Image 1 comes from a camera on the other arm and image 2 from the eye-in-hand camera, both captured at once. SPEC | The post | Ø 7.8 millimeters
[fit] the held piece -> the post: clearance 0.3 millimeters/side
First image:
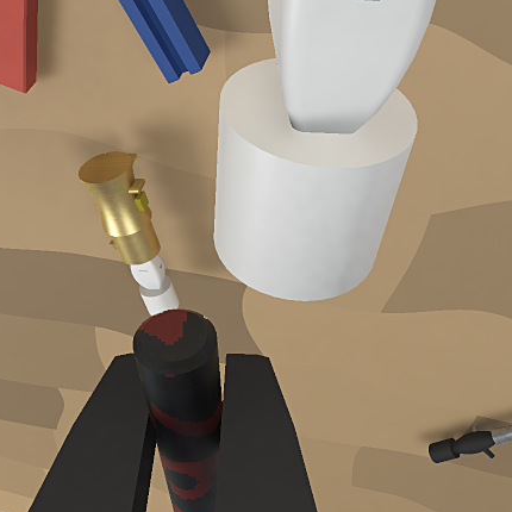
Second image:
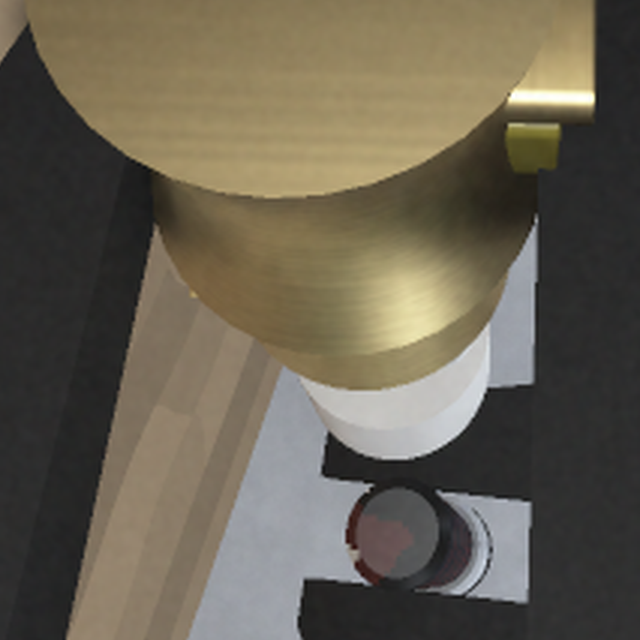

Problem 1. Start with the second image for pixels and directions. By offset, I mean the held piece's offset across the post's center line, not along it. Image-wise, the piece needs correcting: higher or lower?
Lower

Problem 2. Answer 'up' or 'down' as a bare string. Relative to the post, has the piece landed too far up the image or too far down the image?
up

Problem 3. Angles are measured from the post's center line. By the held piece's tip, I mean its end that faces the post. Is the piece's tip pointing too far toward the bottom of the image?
Yes

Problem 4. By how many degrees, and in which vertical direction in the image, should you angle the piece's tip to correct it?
4.9° up

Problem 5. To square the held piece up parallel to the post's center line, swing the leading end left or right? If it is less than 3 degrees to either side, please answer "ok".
ok

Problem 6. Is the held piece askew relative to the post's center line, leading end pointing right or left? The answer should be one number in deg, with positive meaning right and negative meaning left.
-1.4

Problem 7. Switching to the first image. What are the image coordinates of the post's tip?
(174, 334)

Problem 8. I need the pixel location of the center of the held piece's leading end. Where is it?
(294, 242)

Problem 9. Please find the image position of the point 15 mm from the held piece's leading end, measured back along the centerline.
(327, 62)

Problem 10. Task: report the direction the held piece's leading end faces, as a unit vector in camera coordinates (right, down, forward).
[-0.11, 0.64, 0.76]

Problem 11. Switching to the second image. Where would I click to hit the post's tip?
(397, 532)

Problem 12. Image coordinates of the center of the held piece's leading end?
(398, 364)

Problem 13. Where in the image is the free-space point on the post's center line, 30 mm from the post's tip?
(355, 518)

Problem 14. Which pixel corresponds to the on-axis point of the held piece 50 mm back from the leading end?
(340, 110)

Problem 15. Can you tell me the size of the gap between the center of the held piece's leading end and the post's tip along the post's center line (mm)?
11.0 mm

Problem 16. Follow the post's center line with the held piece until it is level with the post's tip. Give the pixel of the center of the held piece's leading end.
(409, 382)

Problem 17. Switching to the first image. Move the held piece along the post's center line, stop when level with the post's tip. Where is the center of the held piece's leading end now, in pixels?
(289, 330)
